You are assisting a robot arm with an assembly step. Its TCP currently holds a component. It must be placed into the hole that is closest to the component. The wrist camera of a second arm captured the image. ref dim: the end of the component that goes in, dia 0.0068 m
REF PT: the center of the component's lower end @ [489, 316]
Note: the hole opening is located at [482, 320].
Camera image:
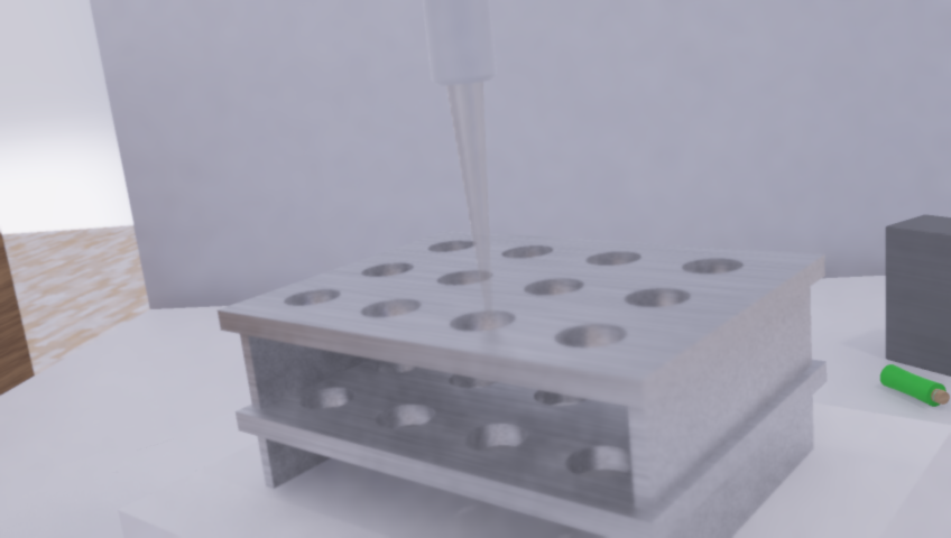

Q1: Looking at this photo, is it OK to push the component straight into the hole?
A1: Yes. It's lined up and straight, so slide it straight in.
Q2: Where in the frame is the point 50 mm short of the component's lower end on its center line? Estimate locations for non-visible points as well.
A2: [461, 56]
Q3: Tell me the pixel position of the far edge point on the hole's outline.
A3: [481, 311]
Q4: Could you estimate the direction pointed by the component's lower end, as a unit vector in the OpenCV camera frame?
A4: [0.10, 0.96, 0.24]
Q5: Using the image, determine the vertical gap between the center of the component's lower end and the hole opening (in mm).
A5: 1.2 mm
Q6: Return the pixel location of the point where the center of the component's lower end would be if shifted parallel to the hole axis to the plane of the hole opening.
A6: [490, 321]
